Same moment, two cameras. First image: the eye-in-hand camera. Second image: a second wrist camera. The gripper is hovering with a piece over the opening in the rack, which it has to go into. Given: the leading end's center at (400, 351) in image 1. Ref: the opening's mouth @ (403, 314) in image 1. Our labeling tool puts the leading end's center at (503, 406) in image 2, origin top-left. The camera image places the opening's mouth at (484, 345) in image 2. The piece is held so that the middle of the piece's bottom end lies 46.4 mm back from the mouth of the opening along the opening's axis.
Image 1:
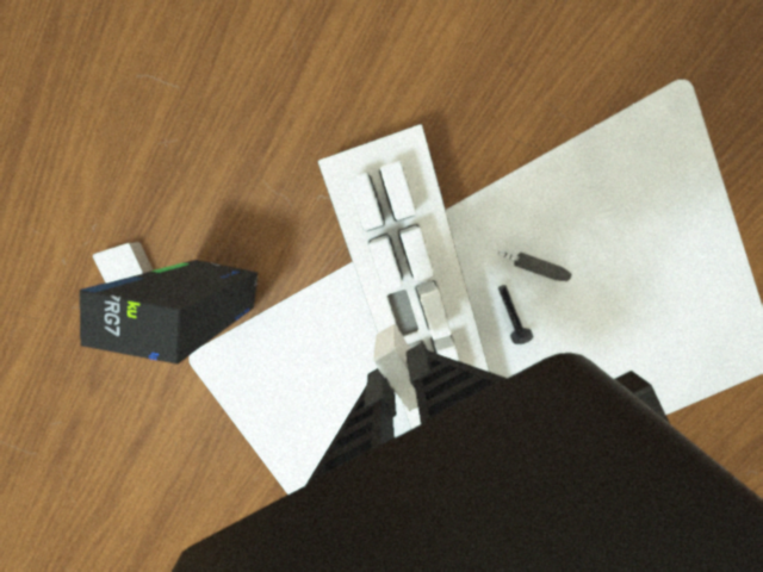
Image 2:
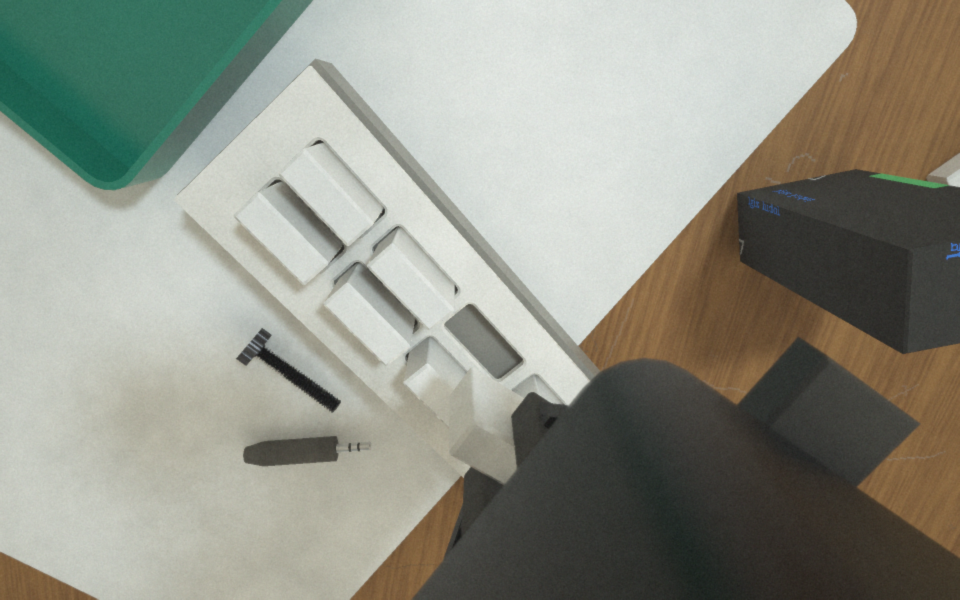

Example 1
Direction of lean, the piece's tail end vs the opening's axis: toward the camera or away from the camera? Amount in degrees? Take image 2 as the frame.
Toward, 0.3 deg
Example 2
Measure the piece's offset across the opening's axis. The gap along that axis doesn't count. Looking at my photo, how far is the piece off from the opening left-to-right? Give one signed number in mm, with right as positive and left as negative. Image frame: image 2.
+3 mm
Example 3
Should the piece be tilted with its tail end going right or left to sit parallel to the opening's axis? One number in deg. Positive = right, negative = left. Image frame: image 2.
-0.4
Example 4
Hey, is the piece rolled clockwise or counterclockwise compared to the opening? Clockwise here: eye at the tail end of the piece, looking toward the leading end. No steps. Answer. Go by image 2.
Counterclockwise
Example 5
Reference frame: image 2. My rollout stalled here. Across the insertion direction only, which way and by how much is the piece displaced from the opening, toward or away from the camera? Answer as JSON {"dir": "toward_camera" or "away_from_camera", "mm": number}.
{"dir": "toward_camera", "mm": 3}
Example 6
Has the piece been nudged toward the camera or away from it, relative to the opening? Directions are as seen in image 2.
Toward it
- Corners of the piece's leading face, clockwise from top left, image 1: (377, 334), (393, 324), (422, 367), (406, 376)
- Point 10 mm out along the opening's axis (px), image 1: (404, 319)
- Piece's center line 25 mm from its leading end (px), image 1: (402, 380)
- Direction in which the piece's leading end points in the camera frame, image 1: [0.03, -0.23, 0.97]
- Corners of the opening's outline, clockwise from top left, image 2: (441, 326), (470, 302), (526, 363), (497, 385)
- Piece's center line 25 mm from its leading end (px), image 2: (513, 465)
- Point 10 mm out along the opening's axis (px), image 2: (486, 357)
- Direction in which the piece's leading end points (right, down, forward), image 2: [-0.04, -0.32, 0.95]
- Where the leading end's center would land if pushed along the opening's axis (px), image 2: (492, 335)
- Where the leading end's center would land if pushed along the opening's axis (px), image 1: (397, 317)
